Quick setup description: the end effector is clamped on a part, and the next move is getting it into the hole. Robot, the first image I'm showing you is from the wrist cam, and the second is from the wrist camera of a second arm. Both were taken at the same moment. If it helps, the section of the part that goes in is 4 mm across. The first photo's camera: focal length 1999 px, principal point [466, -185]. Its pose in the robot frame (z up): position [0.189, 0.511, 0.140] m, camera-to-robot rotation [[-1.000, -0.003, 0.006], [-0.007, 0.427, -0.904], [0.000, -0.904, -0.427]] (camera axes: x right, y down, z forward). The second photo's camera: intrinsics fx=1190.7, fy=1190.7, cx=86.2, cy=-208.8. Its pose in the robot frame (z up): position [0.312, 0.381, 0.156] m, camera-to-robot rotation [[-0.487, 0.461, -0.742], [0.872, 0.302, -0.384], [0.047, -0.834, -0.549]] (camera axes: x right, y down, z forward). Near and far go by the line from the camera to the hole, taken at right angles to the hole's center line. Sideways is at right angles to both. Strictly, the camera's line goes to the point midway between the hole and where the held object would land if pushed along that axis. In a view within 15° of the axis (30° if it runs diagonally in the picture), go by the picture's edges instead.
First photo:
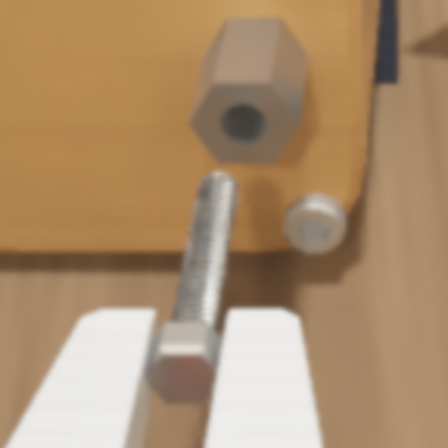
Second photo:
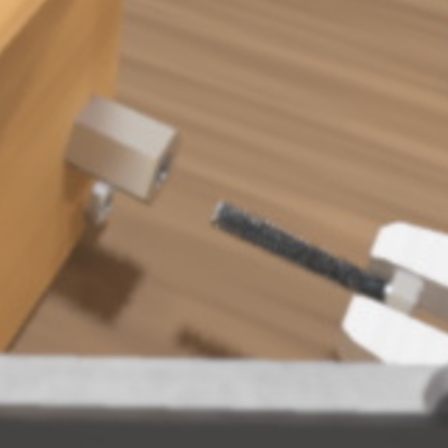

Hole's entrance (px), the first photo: [243, 124]
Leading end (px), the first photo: [218, 188]
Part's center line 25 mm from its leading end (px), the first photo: [185, 368]
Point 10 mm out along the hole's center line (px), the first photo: [232, 184]
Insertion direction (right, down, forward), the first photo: [0.01, -0.43, 0.90]
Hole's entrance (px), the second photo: [163, 169]
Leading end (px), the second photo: [217, 212]
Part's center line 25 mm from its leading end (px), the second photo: [405, 303]
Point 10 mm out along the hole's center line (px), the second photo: [233, 201]
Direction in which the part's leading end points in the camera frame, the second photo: [-0.87, -0.31, 0.37]
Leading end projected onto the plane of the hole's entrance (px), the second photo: [157, 184]
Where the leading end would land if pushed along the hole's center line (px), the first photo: [229, 136]

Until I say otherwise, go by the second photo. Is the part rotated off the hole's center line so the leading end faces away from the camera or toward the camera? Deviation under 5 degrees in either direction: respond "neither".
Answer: neither

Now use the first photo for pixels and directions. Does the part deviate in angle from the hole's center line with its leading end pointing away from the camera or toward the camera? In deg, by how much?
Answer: Toward, 1 degree
